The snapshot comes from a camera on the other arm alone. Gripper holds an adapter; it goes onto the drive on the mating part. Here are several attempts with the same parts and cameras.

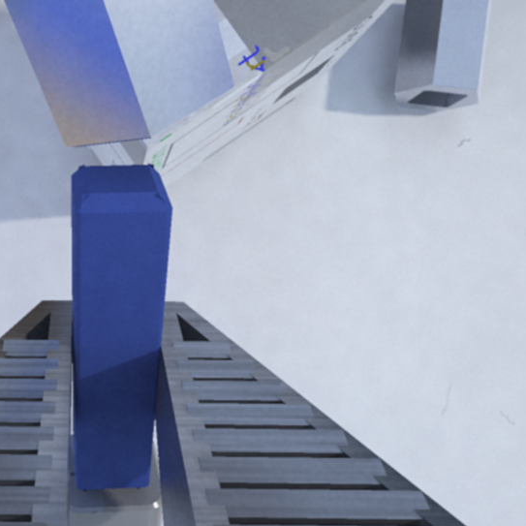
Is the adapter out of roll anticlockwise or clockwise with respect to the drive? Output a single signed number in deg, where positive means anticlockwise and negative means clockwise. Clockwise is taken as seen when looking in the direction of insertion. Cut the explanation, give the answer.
24.8
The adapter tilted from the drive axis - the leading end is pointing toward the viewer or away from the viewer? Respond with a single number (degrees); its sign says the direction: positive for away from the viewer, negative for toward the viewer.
2.2
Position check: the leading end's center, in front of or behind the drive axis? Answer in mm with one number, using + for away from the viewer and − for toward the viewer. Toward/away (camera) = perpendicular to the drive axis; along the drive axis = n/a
6.2
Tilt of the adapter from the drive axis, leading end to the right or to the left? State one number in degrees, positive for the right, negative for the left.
21.2
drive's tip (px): (119, 178)

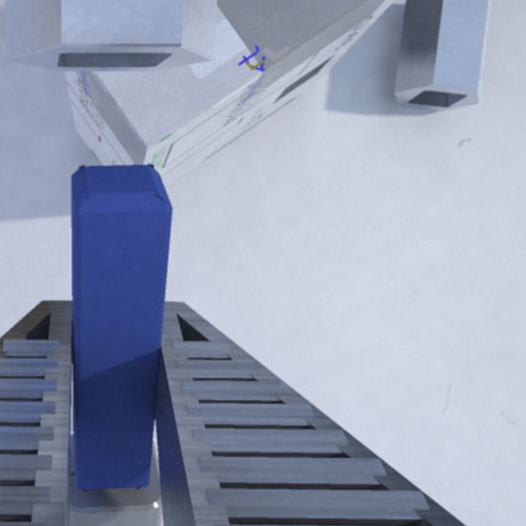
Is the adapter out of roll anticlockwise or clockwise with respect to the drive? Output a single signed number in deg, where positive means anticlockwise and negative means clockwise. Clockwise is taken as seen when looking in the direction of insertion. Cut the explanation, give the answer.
0.0
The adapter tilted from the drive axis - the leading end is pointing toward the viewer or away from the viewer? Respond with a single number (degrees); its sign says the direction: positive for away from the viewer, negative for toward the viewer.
-21.7
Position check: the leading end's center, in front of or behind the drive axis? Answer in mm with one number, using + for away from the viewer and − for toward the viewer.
0.9
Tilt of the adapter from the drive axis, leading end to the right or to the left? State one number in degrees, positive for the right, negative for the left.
1.4
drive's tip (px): (119, 178)

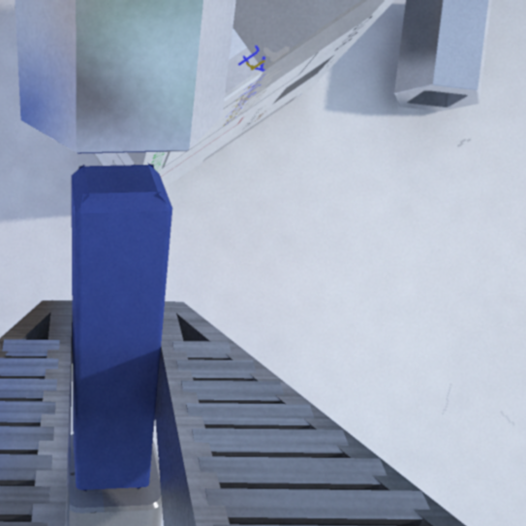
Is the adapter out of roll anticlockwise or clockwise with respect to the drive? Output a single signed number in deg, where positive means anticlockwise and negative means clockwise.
0.0
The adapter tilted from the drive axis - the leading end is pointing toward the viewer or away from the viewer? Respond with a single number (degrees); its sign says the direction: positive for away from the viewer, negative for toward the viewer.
0.0
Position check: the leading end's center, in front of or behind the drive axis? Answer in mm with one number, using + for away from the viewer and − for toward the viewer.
0.0
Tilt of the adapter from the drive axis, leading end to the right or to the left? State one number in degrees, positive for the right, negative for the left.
0.0
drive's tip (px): (119, 178)

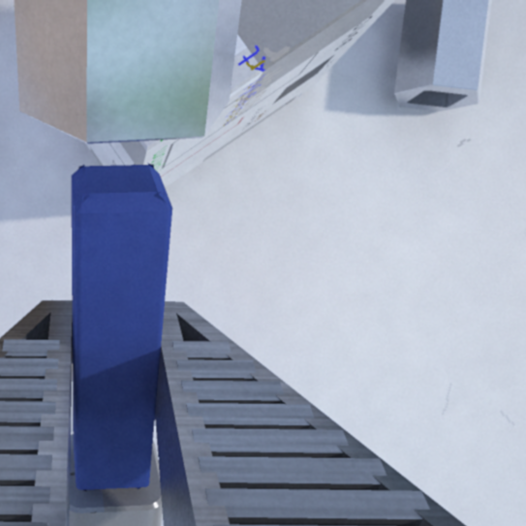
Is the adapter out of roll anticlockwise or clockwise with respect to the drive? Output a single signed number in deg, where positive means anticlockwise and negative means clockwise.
4.4
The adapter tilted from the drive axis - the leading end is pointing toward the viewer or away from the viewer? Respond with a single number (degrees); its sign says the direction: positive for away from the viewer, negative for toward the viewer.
0.0
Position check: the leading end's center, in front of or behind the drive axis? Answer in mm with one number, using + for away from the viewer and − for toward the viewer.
-3.3
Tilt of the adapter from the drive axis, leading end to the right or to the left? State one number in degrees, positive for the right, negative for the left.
0.1
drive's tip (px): (119, 178)

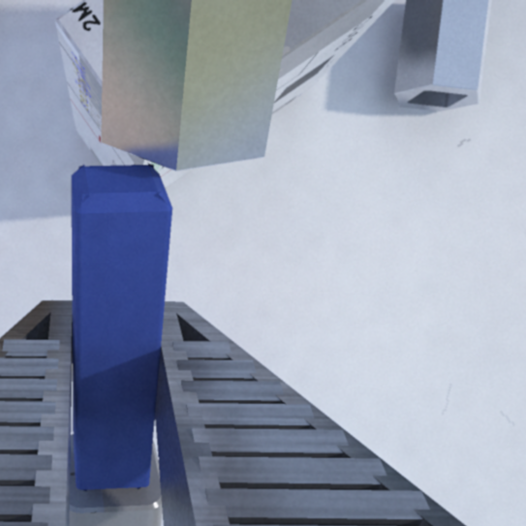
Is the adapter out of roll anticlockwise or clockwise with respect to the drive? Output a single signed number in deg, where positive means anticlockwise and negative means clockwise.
14.4
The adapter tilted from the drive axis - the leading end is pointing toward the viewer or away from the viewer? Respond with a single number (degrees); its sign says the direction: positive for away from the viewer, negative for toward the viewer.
3.6
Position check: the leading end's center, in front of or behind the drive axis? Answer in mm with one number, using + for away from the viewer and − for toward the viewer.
11.5
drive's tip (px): (119, 178)

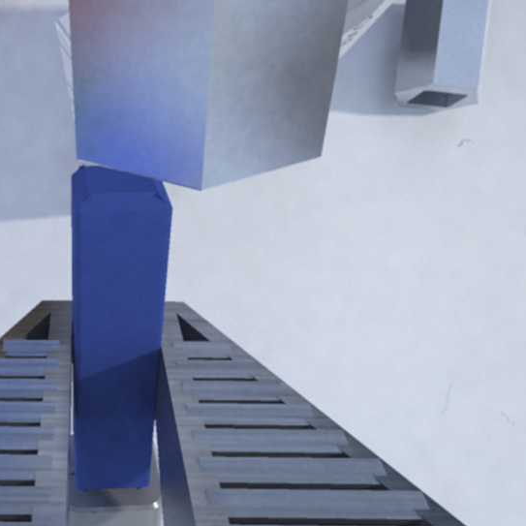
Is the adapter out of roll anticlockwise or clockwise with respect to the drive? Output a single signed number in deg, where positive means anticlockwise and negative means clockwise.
22.2
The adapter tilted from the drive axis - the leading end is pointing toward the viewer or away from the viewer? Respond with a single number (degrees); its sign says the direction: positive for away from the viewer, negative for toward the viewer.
2.3
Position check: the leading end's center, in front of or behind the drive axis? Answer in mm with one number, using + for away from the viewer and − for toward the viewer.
-17.3
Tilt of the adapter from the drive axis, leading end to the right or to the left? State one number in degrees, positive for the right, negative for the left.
2.3
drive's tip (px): (119, 178)

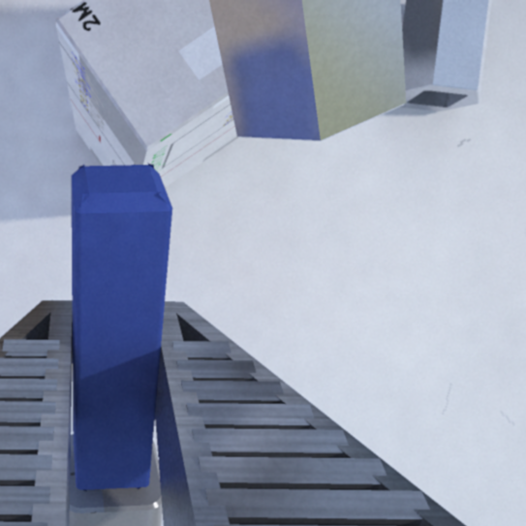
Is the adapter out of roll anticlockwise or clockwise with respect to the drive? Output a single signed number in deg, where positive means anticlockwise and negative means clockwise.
13.2
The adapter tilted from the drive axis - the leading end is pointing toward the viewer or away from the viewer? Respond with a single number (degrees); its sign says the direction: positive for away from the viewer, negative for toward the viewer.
4.9
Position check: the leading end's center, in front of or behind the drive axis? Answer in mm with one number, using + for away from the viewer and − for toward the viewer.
20.4
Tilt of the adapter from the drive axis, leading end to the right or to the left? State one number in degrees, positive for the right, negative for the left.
17.5
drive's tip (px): (119, 178)

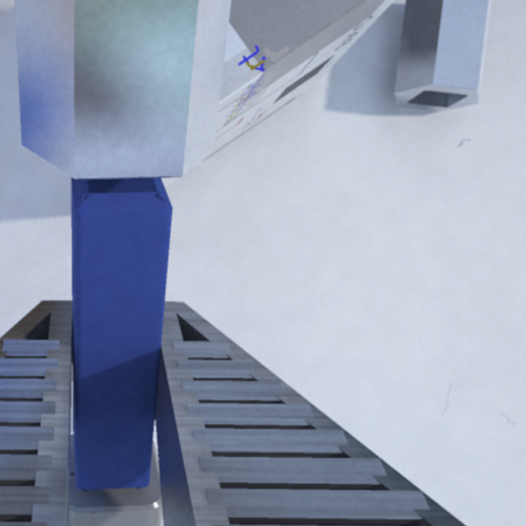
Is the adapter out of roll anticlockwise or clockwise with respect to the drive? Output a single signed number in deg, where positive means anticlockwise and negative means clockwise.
0.0
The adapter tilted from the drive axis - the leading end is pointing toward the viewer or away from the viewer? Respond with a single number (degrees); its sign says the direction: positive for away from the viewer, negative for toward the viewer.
0.0
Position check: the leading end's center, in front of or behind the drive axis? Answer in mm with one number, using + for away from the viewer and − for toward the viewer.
1.7
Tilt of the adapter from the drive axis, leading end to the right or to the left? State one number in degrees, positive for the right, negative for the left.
0.0
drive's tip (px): (119, 178)
